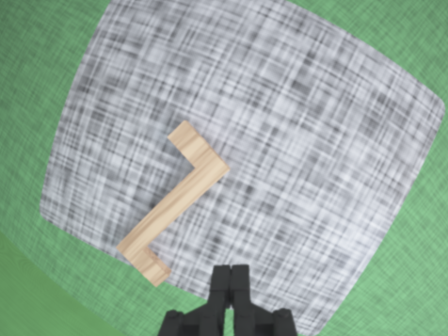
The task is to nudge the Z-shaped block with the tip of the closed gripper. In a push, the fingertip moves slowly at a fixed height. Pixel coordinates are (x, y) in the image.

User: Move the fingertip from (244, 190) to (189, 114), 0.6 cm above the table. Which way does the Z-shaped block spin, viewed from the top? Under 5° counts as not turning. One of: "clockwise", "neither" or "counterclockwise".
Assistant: counterclockwise
